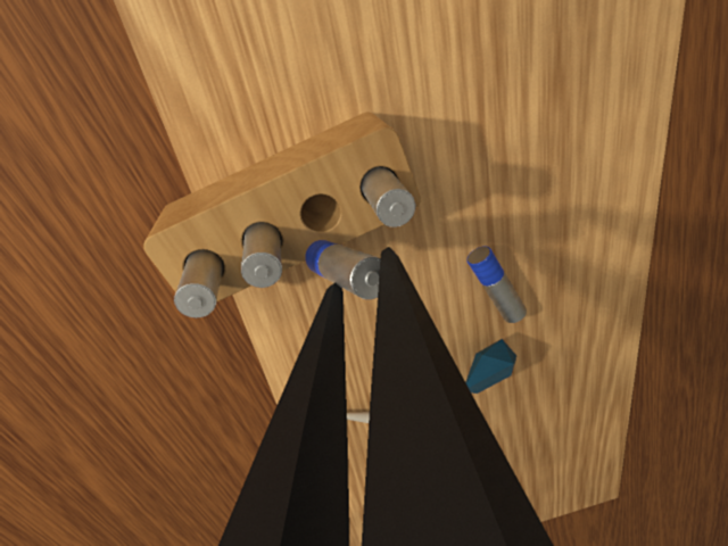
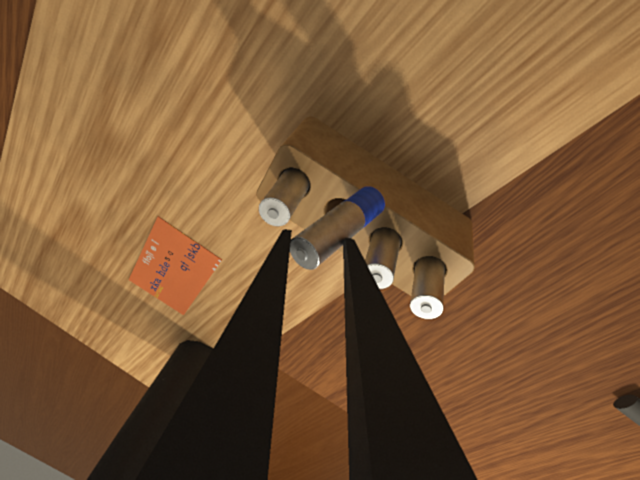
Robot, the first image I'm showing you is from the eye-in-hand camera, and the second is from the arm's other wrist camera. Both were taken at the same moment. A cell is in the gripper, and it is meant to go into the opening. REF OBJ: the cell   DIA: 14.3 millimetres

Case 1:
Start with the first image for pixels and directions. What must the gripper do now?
Tilt the cell's rear end 17° to the left and 13° further from the camera, pivoting on its tip. Shift the cell 4 mm to the right and 18 mm nearer to the camera. Then slide it straight in.
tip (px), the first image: (321, 256)
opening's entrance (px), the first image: (320, 213)
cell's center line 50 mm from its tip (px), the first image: (371, 278)
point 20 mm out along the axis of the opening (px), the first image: (326, 232)
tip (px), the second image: (371, 200)
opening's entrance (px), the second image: (340, 213)
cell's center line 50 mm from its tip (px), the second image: (303, 253)
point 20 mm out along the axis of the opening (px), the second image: (330, 236)
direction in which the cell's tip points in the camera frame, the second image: [0.59, -0.46, 0.66]
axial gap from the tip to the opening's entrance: 2 mm
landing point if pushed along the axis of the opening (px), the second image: (372, 197)
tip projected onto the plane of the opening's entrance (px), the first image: (320, 254)
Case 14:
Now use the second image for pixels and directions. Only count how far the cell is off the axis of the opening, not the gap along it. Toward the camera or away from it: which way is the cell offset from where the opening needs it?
Toward
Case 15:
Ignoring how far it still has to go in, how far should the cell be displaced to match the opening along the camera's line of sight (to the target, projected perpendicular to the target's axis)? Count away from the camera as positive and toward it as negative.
+14 mm
